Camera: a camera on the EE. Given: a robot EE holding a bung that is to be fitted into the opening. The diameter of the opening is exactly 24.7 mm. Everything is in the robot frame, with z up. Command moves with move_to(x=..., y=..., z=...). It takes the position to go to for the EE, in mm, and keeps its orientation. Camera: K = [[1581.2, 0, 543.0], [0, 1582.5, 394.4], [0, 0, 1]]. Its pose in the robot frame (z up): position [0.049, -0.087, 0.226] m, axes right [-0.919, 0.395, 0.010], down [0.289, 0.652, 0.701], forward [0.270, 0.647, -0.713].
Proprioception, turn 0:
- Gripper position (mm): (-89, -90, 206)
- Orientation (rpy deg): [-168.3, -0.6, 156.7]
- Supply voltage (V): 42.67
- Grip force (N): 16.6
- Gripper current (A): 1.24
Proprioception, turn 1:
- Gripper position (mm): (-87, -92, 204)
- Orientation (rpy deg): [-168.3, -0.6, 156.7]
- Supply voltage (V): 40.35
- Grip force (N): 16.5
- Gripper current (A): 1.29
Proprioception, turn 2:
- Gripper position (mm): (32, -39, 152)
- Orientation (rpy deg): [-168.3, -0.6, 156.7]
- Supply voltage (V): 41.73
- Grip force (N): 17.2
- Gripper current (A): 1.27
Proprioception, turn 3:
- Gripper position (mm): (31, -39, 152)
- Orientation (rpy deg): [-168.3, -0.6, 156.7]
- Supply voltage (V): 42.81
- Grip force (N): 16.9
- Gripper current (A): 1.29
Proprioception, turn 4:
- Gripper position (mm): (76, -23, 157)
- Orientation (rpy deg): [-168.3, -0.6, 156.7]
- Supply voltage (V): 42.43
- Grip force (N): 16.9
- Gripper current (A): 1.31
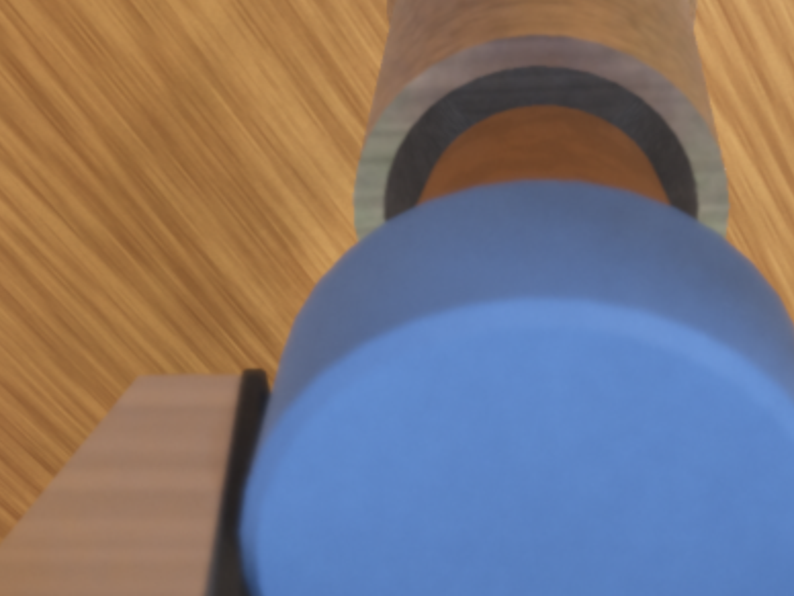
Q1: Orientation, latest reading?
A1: [-168.3, -0.6, 156.7]
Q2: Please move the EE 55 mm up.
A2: move_to(x=76, y=-23, z=212)
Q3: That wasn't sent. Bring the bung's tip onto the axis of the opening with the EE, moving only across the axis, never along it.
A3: move_to(x=76, y=-23, z=157)
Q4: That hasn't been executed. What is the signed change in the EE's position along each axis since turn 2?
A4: (44, 16, 5)
